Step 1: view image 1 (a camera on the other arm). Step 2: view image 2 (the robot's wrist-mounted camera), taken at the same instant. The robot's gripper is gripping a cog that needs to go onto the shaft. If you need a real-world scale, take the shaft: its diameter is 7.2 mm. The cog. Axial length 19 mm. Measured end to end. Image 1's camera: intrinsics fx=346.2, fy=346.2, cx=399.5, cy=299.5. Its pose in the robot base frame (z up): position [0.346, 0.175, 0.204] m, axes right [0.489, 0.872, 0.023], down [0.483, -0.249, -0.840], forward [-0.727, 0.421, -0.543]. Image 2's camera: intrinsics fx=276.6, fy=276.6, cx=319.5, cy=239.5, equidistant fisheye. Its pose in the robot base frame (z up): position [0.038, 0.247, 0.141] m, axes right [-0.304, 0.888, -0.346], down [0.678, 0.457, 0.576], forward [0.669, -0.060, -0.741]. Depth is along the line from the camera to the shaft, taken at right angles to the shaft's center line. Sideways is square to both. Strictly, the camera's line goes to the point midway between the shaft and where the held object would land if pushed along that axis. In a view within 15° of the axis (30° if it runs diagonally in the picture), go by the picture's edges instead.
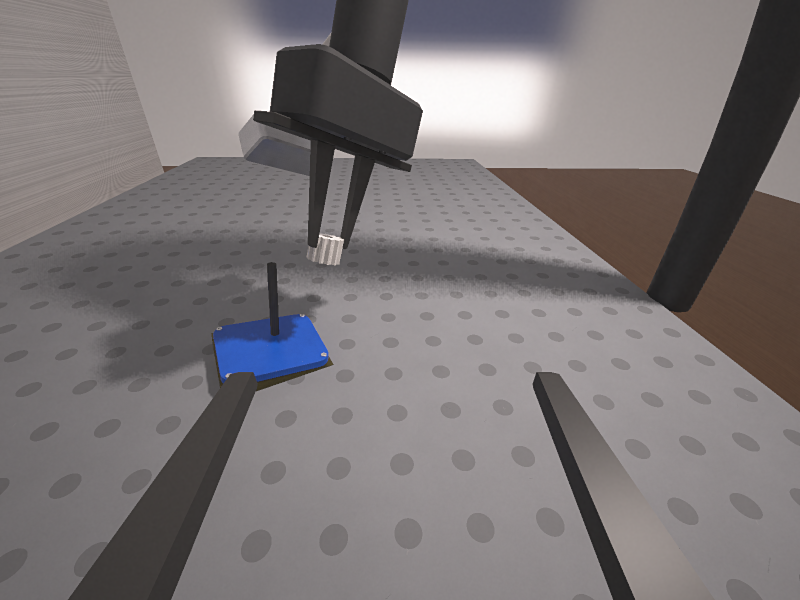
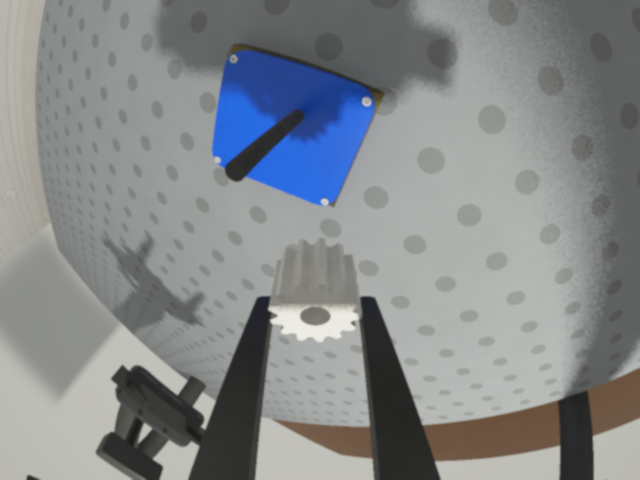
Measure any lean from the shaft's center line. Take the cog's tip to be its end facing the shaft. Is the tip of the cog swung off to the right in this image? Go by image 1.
No.

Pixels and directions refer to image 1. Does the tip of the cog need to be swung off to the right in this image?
Yes.

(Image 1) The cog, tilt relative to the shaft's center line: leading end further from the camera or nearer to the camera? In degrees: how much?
Nearer, 11 degrees

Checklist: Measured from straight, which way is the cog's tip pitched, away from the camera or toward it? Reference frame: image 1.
The tip is pitched 11° toward the camera.
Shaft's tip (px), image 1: x=271, y=264
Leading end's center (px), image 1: x=323, y=260
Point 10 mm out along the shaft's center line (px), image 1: x=271, y=252
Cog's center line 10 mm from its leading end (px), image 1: x=325, y=248
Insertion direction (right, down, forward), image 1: [-0.13, 0.86, 0.48]
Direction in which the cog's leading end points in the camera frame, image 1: [-0.23, 0.93, 0.28]
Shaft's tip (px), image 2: x=234, y=171
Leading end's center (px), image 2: x=316, y=269
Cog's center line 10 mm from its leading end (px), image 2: x=315, y=292
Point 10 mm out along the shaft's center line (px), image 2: x=218, y=187
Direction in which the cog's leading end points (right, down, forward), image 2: [0.00, -0.59, 0.80]
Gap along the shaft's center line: 8 mm
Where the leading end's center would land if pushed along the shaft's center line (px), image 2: x=321, y=253
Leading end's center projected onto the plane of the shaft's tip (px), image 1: x=322, y=269
